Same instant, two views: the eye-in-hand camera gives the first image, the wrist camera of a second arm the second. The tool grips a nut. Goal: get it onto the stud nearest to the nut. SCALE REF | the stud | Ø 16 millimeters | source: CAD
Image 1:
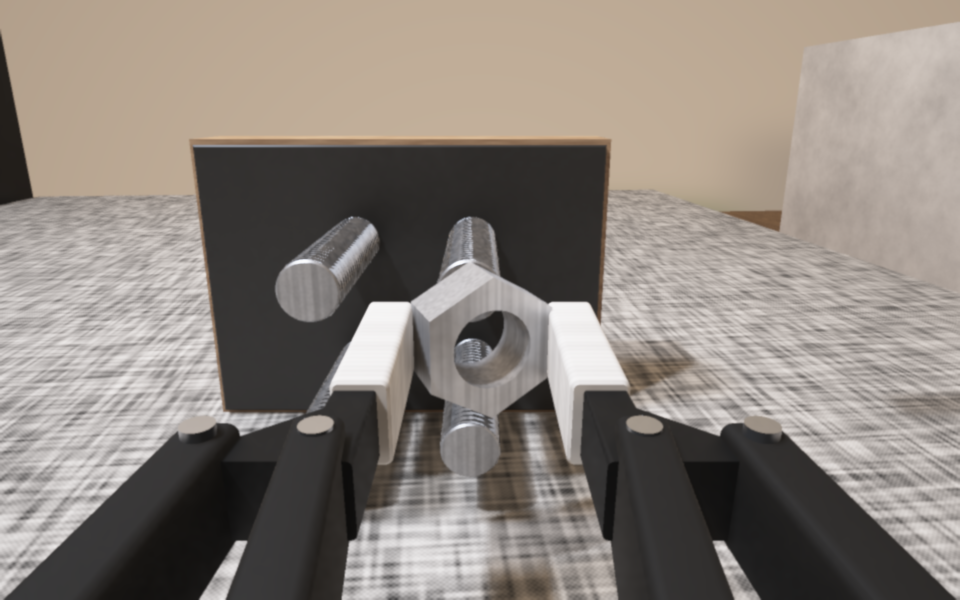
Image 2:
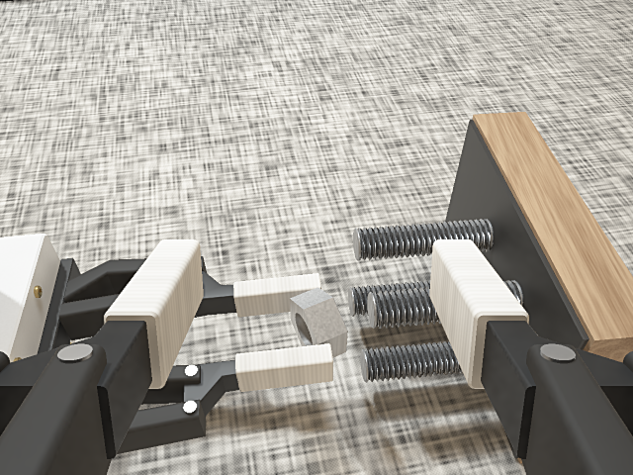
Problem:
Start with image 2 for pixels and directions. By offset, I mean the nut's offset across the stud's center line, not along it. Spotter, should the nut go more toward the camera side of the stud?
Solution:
Yes
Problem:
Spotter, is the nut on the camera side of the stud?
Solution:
No
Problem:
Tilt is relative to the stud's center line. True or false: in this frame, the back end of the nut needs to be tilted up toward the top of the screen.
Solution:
True
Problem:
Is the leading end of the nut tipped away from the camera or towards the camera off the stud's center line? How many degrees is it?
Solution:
Away, 12°
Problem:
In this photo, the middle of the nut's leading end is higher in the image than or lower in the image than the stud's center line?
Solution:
Lower
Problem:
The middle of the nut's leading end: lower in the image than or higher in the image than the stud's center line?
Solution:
Lower
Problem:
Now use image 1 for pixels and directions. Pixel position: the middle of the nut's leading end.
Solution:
[469, 328]
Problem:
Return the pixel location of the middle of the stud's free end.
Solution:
[469, 291]
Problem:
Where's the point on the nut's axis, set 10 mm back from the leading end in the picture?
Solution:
[486, 343]
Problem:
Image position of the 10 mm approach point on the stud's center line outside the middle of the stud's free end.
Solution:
[468, 304]
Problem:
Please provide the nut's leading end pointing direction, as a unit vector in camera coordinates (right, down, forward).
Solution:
[-0.36, -0.28, 0.89]
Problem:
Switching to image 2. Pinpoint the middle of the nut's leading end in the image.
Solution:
[332, 319]
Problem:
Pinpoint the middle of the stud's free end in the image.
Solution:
[370, 310]
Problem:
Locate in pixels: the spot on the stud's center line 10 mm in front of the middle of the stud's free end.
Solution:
[347, 312]
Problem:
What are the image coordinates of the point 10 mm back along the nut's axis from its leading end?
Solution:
[311, 328]
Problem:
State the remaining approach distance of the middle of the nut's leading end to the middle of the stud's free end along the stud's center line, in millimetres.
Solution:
16.1 mm
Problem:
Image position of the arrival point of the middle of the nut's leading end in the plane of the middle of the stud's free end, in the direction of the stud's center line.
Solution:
[370, 315]
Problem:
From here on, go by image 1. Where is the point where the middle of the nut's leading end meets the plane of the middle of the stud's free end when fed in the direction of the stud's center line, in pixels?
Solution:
[470, 306]
